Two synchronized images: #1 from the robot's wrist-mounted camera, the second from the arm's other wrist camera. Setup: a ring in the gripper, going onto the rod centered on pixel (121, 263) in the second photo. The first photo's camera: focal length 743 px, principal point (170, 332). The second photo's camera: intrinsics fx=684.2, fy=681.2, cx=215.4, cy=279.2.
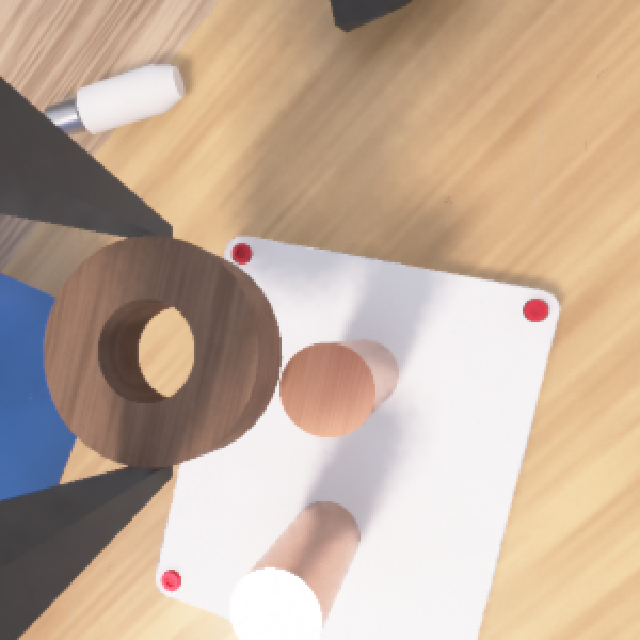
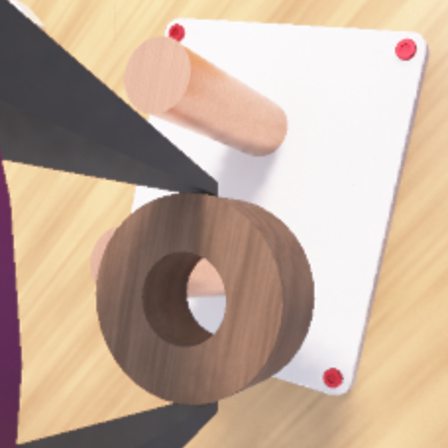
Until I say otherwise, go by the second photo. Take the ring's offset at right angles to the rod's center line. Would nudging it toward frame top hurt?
No
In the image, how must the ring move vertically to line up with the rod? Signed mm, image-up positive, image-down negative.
+6.9 mm
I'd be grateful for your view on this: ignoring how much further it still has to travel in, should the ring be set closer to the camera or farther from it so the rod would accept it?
farther
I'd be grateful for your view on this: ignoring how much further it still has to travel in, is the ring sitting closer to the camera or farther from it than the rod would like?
closer
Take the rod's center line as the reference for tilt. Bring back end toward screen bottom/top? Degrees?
Toward screen top, 2°
